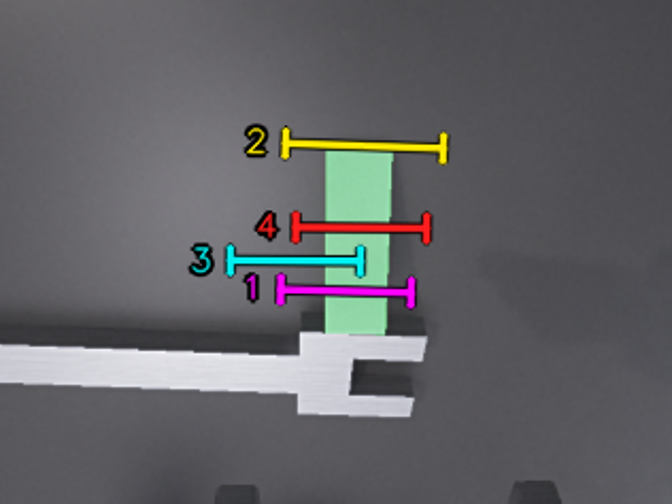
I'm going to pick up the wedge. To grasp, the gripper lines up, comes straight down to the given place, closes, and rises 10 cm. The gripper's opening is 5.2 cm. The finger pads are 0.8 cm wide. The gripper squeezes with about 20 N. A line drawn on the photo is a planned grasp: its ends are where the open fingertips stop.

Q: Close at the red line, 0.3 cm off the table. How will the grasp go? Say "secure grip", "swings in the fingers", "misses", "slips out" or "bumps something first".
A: secure grip
